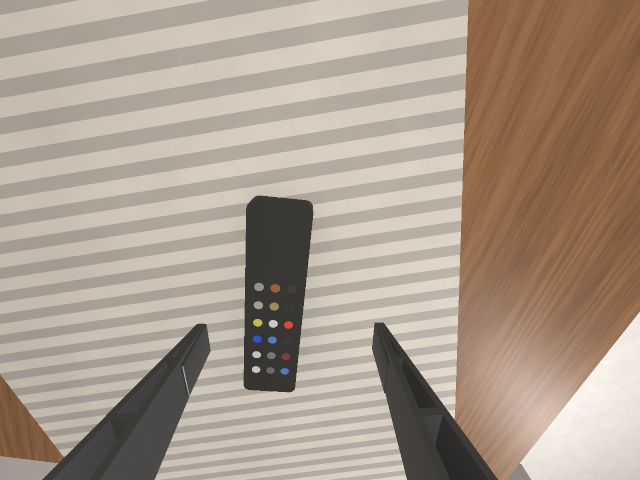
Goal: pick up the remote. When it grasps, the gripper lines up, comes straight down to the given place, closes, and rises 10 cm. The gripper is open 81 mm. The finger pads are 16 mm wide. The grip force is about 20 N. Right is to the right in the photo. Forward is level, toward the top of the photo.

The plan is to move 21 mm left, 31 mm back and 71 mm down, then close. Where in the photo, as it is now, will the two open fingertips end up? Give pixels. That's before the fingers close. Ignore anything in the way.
(219, 306) and (324, 305)

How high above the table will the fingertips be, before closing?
15 mm

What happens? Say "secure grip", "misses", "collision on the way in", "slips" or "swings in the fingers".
secure grip
